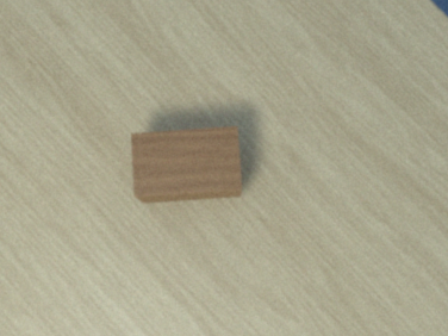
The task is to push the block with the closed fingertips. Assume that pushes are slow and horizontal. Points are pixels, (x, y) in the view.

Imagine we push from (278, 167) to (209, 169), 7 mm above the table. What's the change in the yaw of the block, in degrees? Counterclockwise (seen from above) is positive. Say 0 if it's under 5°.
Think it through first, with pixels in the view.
In the view, it goes mostly left.
The center of mass is at (188, 166).
The push's line passes through the center of mass.
Pushing left, through the center of mass, slides it with almost no turn.
Answer: 0
